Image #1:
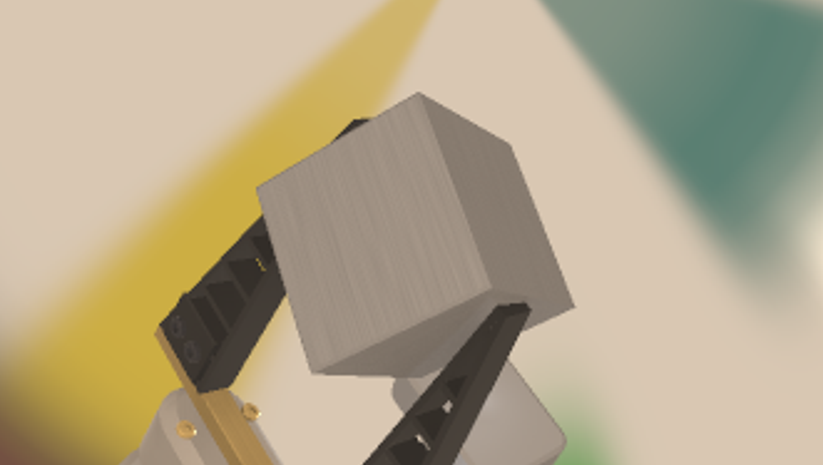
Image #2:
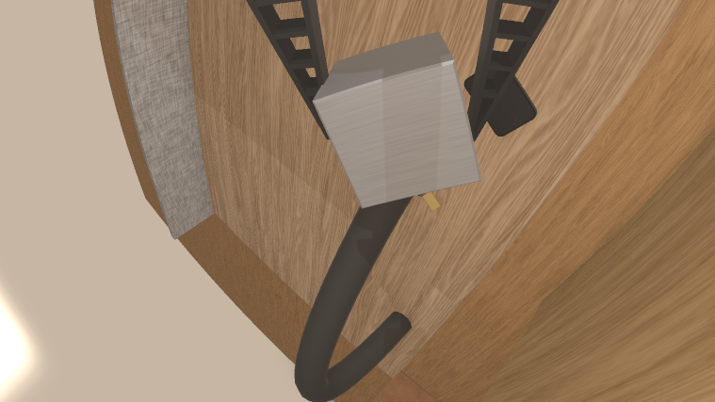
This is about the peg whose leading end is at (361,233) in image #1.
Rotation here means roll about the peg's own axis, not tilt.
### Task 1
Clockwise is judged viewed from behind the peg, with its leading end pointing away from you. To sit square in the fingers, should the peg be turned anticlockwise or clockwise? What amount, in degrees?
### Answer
17 degrees clockwise

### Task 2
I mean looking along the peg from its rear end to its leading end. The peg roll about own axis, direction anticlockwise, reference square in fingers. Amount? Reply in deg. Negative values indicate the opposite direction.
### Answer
17

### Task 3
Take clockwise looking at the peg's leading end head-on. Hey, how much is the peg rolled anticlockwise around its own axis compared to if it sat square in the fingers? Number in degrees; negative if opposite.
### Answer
-17

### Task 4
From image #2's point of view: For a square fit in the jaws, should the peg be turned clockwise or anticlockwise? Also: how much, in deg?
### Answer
17 degrees clockwise

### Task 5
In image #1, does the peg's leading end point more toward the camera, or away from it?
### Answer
toward
